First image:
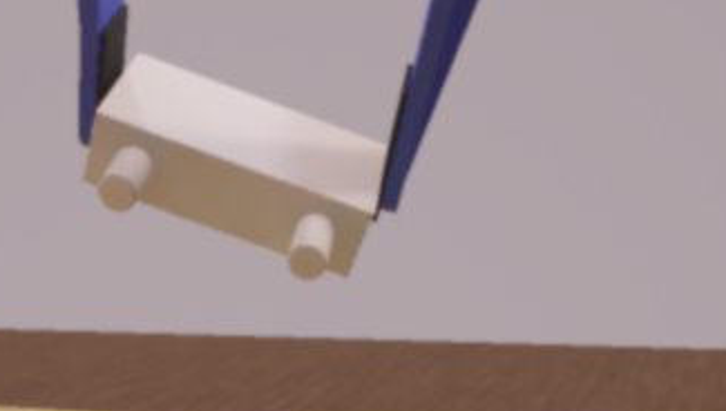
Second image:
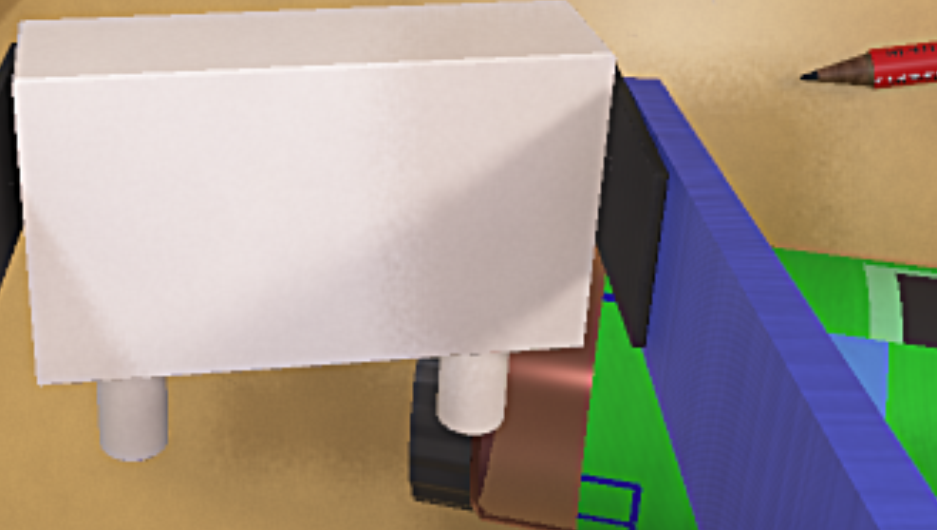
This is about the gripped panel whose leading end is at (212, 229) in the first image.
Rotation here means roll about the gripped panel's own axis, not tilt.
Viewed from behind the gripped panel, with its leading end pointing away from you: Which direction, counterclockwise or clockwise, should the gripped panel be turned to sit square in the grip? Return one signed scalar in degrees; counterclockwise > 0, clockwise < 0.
-8.6
